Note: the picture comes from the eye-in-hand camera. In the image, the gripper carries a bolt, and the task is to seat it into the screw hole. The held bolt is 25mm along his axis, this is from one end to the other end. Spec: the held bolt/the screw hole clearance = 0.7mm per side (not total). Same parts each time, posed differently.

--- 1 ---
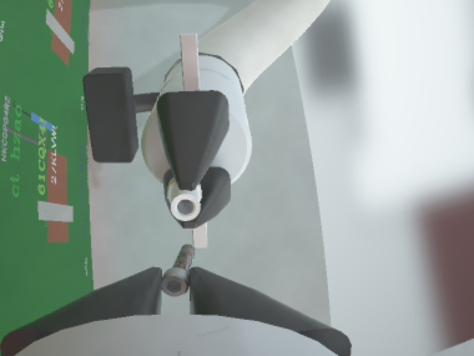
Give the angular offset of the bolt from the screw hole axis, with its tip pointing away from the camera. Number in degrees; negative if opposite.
3

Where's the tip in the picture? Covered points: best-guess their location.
(188, 250)

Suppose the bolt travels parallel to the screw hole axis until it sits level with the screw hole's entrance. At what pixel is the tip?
(186, 221)

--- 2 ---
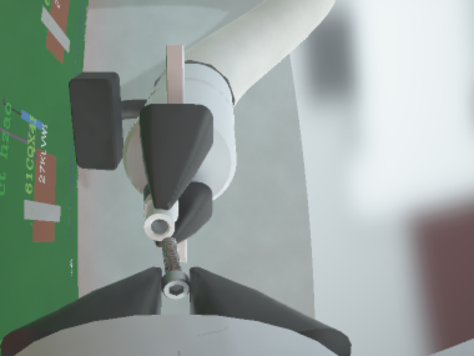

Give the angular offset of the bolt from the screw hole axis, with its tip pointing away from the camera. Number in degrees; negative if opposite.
-6

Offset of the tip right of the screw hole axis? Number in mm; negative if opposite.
3

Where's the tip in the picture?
(168, 242)

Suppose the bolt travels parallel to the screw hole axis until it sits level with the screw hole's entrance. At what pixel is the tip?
(169, 222)
